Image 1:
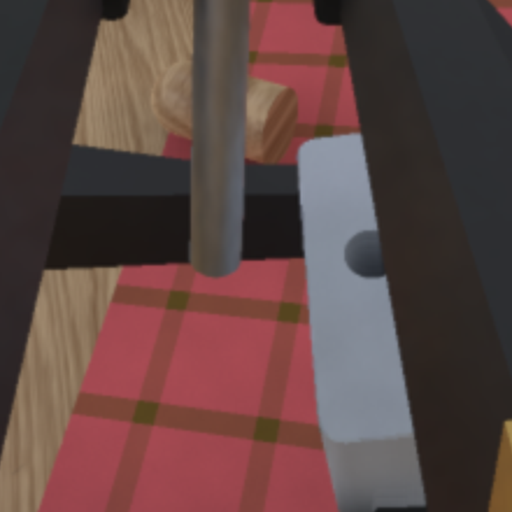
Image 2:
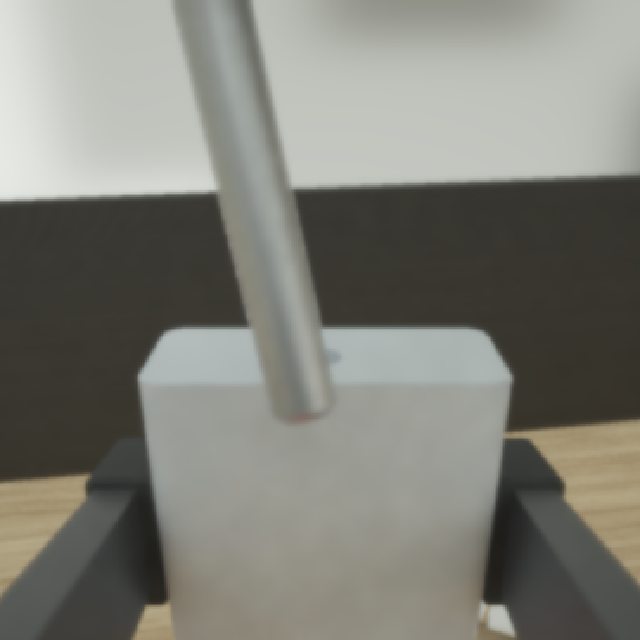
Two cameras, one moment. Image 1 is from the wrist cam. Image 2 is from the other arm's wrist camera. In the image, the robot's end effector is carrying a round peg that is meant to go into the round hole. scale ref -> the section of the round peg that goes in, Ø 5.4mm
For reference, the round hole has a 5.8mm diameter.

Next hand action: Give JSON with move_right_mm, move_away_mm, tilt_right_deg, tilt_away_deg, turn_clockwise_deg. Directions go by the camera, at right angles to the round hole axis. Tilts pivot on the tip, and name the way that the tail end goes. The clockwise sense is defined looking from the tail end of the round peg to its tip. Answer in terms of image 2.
{"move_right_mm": 0.7, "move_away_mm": 16.4, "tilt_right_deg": 12, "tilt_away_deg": -11, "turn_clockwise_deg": 0}
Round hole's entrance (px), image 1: (371, 253)
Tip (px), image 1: (215, 264)
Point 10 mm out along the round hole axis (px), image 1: (363, 192)
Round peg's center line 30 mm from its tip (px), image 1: (221, 14)
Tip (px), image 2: (306, 416)
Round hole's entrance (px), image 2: (313, 357)
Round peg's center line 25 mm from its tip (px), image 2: (227, 70)
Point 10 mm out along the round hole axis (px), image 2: (312, 252)
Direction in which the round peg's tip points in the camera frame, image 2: [0.21, 0.92, 0.34]
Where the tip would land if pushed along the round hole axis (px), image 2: (306, 424)
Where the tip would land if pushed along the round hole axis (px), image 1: (216, 268)
